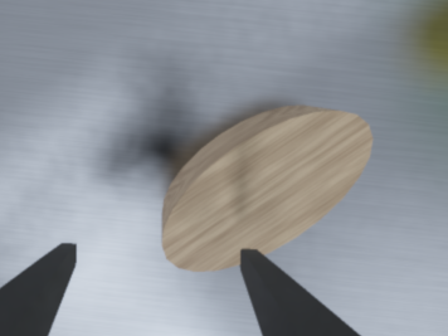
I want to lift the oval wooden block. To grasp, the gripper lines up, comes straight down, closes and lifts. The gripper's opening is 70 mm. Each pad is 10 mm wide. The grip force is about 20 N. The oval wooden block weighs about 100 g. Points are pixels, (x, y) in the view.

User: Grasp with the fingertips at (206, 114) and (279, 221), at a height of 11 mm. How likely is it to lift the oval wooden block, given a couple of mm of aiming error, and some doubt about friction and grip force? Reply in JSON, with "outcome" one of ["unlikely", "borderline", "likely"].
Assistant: {"outcome": "likely"}
